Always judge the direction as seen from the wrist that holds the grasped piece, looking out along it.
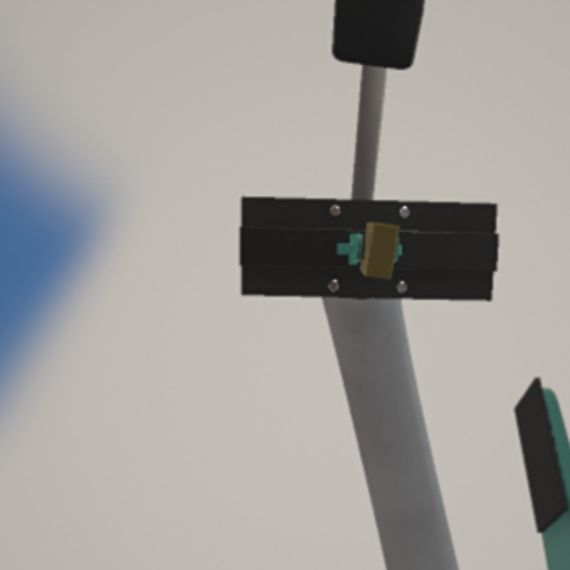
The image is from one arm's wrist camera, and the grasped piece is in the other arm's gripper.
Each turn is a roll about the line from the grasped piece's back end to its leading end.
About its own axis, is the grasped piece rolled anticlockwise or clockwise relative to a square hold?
Anticlockwise
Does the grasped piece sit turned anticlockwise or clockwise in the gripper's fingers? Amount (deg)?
7 degrees anticlockwise
